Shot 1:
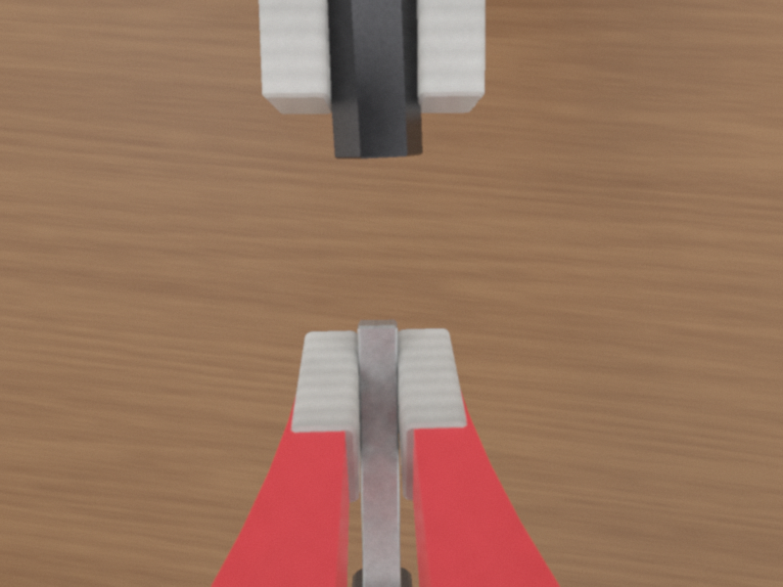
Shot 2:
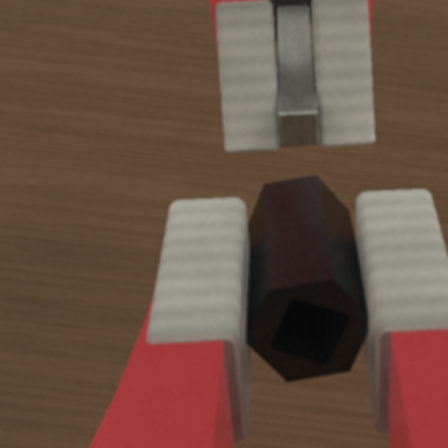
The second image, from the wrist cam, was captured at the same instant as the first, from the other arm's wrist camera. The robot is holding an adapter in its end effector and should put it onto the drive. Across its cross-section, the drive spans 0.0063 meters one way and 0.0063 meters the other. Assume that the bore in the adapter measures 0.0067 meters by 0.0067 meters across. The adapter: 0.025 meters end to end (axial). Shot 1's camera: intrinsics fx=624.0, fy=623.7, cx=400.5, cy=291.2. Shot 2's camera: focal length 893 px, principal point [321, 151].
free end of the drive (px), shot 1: [377, 322]
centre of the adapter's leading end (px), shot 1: [379, 157]
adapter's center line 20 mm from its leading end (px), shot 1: [372, 18]
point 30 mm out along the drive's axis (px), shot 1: [374, 134]
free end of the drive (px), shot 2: [298, 130]
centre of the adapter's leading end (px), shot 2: [297, 218]
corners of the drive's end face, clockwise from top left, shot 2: [277, 113], [318, 111], [319, 146], [279, 148]
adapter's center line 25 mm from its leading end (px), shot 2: [309, 329]
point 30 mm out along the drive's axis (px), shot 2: [304, 244]
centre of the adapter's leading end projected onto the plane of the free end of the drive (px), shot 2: [294, 121]
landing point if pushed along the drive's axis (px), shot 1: [381, 324]

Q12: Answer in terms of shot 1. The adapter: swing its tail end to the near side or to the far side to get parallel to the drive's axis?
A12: far side

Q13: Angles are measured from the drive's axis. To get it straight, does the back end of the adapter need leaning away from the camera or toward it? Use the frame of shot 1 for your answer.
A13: Away from the camera

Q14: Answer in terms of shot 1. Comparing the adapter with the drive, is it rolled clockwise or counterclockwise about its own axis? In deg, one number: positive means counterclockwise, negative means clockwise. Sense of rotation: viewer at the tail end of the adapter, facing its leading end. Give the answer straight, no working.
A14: -23

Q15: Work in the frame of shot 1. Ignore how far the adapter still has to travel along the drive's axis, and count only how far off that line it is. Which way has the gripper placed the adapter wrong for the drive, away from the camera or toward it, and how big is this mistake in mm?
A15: Toward the camera, 1.5 mm.

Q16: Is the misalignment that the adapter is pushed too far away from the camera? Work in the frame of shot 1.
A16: No

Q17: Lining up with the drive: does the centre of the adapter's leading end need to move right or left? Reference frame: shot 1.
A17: left

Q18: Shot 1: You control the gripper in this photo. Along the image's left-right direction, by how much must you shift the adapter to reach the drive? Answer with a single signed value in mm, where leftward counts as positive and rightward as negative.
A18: +0.7 mm
